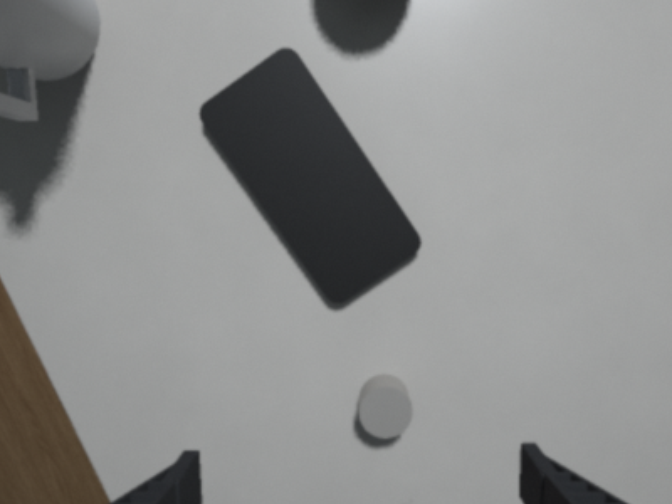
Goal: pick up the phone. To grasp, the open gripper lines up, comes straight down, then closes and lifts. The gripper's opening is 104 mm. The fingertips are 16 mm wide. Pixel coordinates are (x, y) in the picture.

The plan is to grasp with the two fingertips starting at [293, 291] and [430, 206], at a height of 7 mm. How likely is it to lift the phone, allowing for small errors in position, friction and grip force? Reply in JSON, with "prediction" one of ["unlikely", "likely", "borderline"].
{"prediction": "borderline"}
